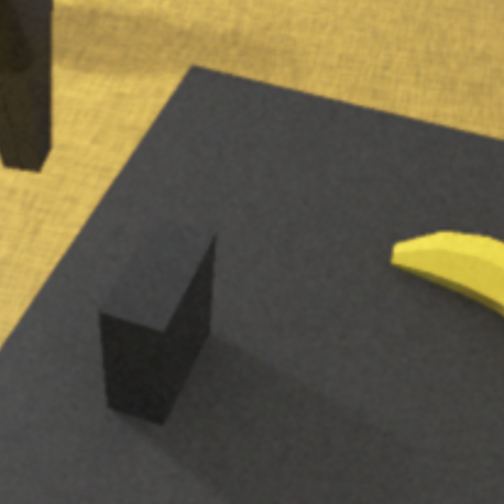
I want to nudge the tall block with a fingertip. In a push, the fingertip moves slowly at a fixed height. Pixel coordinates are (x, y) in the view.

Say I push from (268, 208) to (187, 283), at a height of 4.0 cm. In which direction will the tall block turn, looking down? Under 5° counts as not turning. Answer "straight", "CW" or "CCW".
straight
